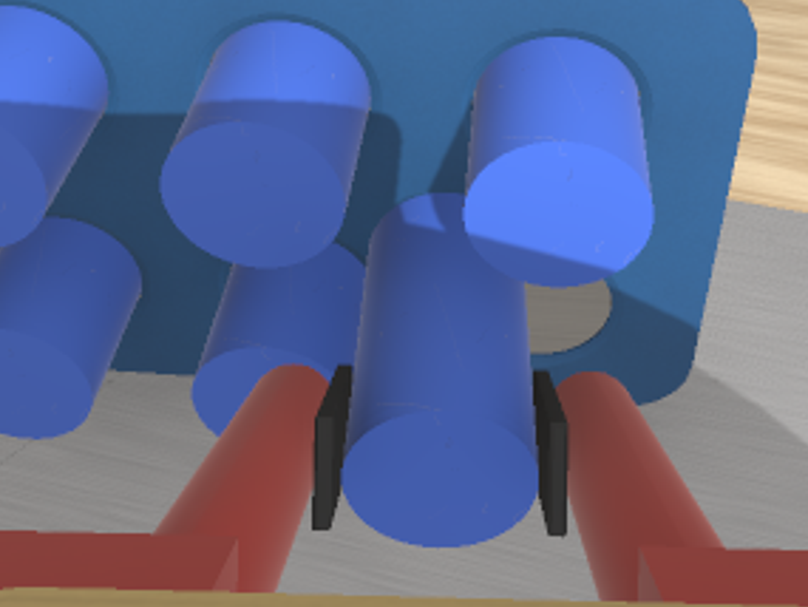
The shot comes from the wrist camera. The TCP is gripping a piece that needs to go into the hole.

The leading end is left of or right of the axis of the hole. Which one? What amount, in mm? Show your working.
Leading end at (445, 256), hole at (537, 308)
Gap along the axis ≈ 4.0 mm
Pushed straight in, it lands at (447, 240)
Its miss has a component of 93.7 px left
Scale that way ≈ 5.56 px/mm
Offset = 93.7 / 5.56 = 16.9 mm
So: 16.9 mm left
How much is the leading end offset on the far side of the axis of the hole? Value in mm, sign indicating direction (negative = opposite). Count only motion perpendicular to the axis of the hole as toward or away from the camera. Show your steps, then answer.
Leading end at (445, 256), hole at (537, 308)
Gap along the axis ≈ 4.0 mm
Pushed straight in, it lands at (447, 240)
Its miss has a component of 61.7 px towards the camera
Scale that way ≈ 4.12 px/mm
Offset = 61.7 / 4.12 = 15.0 mm
So: -15.0
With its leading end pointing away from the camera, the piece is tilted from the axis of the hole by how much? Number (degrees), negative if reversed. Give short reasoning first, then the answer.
If it were straight, the piece would be seen about 42° from end-on
It's seen about 38° from end-on
Its rear end leans 42 - 38 = 4° towards the camera, so its leading end points away from the camera
So: 4
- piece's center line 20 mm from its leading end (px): (443, 335)
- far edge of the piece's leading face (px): (444, 315)
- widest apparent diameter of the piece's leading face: 153 px
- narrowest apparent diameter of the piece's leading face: 121 px
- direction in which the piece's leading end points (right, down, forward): [0.01, -0.50, 0.87]
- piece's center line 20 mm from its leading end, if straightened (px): (436, 340)
